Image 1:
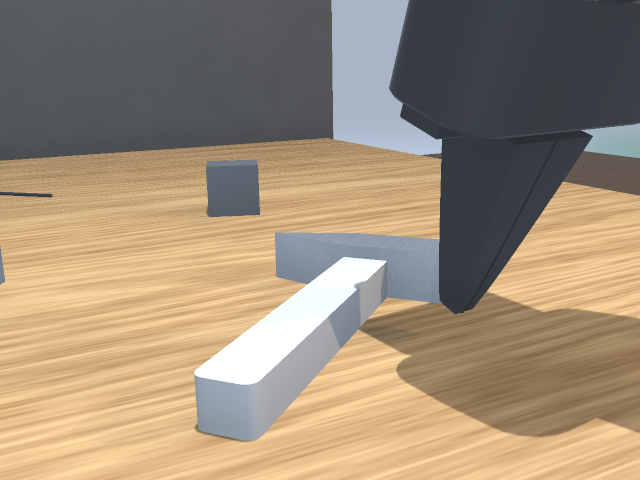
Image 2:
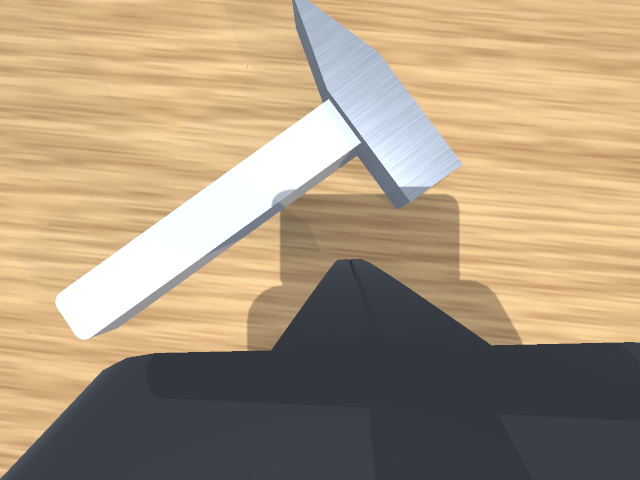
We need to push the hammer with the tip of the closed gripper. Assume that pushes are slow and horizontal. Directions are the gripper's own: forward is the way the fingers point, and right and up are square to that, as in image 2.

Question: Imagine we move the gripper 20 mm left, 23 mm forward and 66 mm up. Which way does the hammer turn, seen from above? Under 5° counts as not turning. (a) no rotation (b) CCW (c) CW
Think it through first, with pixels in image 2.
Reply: The push goes from [349, 269] to [302, 125].
In image 2, it goes mostly up.
The center of mass is at [358, 125].
The push's line passes left of the center of mass.
Pushing up, left of the center of mass, turns it clockwise.
Answer: c

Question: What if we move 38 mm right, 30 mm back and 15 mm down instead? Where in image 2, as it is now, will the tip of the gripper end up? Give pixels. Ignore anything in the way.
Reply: [451, 330]
